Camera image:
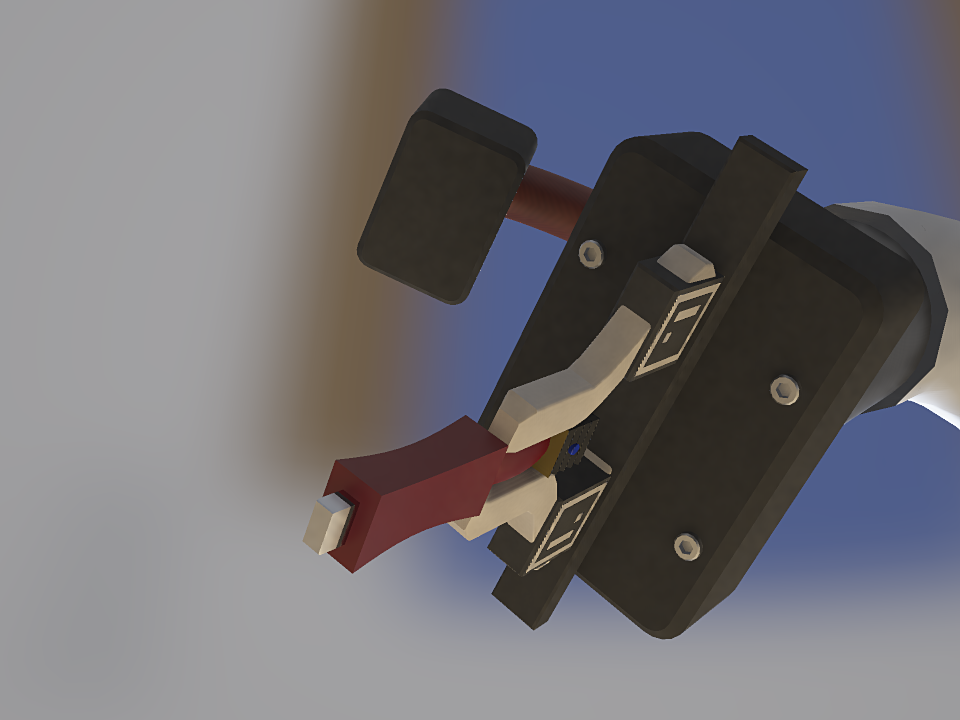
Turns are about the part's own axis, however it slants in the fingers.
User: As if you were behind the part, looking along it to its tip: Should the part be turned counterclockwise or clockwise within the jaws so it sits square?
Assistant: Counterclockwise
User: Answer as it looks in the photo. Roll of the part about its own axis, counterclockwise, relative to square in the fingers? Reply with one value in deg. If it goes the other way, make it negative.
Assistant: 4
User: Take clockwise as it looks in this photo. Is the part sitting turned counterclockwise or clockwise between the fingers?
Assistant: Counterclockwise
